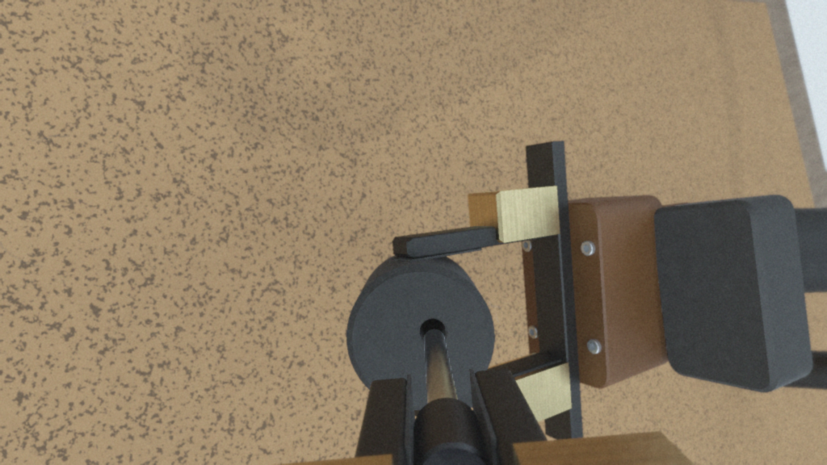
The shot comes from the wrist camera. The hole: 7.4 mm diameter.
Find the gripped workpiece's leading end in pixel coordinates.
(434, 339)
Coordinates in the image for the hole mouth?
(432, 332)
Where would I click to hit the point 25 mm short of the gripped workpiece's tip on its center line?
(438, 373)
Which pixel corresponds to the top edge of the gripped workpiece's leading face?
(434, 329)
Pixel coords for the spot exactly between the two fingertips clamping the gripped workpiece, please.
(442, 402)
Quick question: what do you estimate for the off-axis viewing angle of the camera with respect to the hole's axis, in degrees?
15
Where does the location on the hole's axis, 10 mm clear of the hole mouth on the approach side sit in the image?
(434, 342)
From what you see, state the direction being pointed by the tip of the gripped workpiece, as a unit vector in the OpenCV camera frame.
[0.01, -0.07, 1.00]
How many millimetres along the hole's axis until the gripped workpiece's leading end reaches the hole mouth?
Unclear from nearly end-on: roughly 12 to 28 mm. A side view would help.
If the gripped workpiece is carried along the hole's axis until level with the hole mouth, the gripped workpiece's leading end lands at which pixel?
(432, 325)
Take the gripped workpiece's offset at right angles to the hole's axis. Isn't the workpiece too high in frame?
Yes
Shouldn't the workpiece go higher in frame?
No
